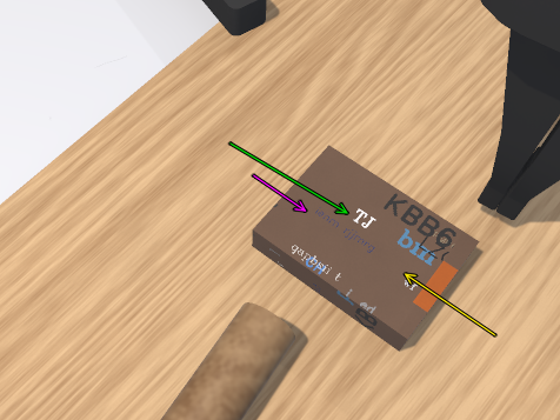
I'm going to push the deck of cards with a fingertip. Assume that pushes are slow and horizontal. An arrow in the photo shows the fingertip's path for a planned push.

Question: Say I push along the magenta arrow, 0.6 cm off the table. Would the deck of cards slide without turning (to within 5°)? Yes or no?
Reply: Yes
